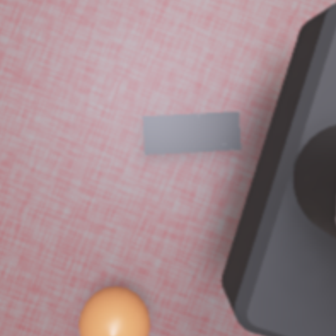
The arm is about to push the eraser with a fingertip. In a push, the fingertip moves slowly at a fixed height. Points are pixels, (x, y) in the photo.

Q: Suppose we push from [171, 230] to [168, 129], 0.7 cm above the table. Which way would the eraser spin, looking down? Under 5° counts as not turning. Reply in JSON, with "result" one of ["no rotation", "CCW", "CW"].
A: {"result": "CW"}
